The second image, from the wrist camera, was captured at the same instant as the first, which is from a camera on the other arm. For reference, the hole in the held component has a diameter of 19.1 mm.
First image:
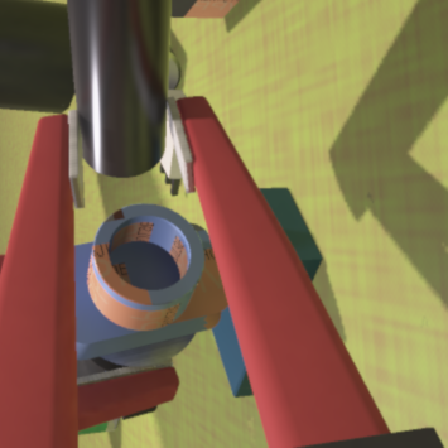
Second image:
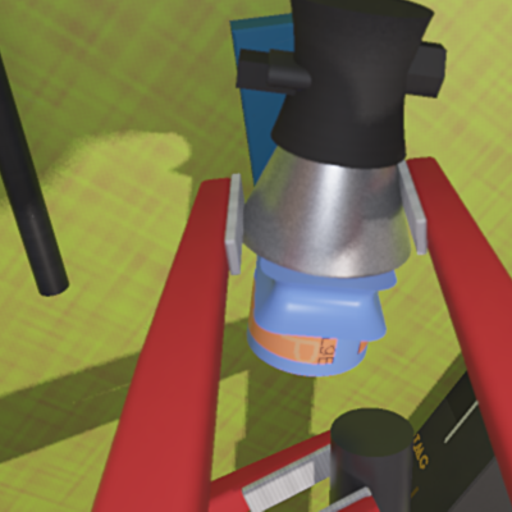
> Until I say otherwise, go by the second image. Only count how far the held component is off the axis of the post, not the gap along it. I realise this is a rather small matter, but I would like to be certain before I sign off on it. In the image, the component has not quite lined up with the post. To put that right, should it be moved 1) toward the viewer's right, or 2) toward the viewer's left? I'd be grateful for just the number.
1
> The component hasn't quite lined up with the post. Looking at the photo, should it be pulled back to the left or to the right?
It should be pulled back to the right.
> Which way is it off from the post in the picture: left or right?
Left
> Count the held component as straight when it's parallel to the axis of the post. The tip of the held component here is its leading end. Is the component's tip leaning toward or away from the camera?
It's leaning away from the camera.
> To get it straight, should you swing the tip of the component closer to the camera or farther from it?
closer
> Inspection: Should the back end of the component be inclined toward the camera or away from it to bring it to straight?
The back end should be inclined 5.3° away from the camera.
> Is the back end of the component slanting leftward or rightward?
It slants rightward.
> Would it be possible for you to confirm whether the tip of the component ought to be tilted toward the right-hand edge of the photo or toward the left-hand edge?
It ought to be tilted toward the right-hand edge.
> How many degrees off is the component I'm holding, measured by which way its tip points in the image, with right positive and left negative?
-7.8°
